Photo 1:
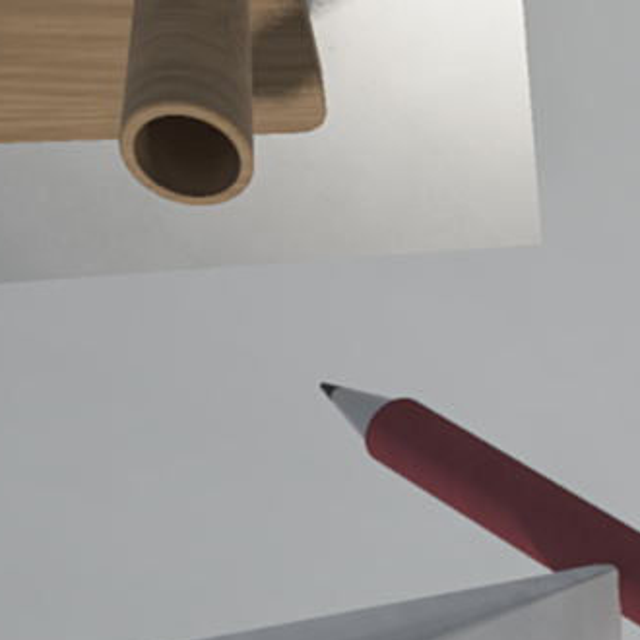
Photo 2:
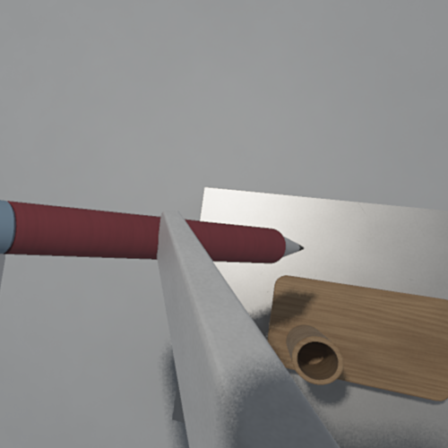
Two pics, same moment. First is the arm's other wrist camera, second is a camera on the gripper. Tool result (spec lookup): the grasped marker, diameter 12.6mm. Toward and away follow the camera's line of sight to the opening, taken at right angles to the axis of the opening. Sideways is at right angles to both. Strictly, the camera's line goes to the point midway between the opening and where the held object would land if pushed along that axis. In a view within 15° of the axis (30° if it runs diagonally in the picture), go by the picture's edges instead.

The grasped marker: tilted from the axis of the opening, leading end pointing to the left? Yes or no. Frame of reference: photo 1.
yes
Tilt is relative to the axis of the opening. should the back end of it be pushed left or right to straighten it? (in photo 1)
left
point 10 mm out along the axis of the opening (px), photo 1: (187, 192)
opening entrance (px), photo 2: (317, 360)
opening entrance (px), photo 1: (188, 157)
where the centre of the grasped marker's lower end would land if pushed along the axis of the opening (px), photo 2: (301, 249)
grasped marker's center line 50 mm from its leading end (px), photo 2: (212, 241)
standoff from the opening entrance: 9 mm
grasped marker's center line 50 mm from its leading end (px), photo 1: (516, 503)
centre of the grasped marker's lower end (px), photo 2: (302, 248)
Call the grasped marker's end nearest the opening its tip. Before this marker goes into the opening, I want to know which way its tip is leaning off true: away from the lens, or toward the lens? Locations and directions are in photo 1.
Away from the lens
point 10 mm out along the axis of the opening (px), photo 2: (319, 364)
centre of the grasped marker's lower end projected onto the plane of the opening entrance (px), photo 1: (320, 353)
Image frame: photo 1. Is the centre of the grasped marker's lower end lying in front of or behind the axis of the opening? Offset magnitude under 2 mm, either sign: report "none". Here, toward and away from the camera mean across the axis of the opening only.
behind
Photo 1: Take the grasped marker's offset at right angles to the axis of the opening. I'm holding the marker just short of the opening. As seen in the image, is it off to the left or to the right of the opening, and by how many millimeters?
To the right, 18 mm
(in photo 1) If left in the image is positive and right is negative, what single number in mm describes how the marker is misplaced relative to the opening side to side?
-18 mm
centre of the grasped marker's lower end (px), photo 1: (322, 385)
